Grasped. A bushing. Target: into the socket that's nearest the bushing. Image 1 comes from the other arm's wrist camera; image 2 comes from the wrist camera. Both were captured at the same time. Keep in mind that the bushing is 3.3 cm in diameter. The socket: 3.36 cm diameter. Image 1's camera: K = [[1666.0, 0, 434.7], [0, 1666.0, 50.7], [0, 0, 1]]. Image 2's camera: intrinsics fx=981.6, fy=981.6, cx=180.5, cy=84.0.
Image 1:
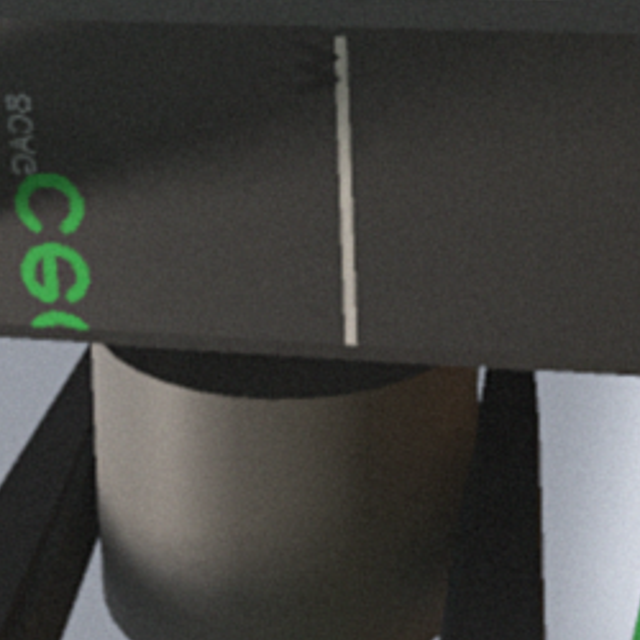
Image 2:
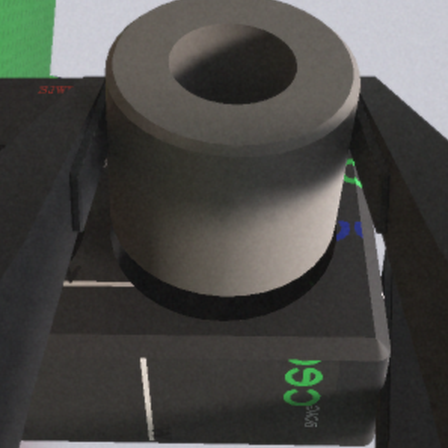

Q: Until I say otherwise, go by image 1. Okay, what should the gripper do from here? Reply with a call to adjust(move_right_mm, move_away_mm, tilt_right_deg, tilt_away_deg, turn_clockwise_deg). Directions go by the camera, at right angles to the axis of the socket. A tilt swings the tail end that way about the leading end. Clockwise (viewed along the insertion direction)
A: adjust(-0.1, -0.1, 2, -3, 0)
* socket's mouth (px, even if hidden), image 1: (285, 255)
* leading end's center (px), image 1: (288, 303)
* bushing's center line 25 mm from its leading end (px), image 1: (288, 557)
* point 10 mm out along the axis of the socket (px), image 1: (290, 363)
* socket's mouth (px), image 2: (223, 225)
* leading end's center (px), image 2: (222, 205)
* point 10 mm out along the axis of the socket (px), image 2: (222, 180)
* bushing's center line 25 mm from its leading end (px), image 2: (231, 73)
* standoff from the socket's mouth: 4.5 mm
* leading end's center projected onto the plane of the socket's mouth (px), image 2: (222, 225)
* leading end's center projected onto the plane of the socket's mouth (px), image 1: (286, 254)
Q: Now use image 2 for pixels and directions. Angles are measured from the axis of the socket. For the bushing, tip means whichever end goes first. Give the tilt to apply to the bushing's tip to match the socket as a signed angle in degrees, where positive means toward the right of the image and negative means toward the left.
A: +3°
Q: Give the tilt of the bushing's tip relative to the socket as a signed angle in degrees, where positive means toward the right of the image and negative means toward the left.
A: -3°
